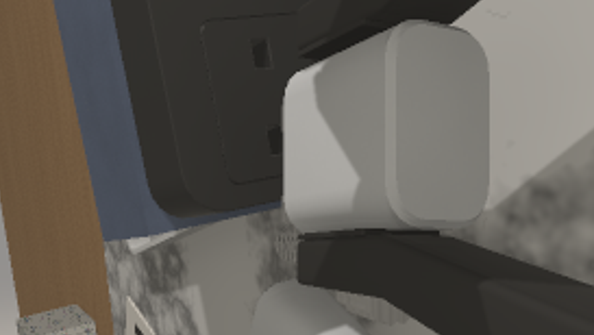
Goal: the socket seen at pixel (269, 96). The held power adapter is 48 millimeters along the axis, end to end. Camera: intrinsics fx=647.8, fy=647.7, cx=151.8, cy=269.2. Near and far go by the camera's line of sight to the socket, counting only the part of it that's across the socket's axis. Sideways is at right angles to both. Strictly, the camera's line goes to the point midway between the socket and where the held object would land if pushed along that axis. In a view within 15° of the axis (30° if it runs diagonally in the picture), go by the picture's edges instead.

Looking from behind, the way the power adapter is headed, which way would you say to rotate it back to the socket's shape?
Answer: Counterclockwise.

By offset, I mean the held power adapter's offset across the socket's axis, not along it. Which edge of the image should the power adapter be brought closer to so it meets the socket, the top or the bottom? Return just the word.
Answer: top

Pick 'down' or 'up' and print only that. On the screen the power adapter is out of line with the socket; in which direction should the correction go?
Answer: up
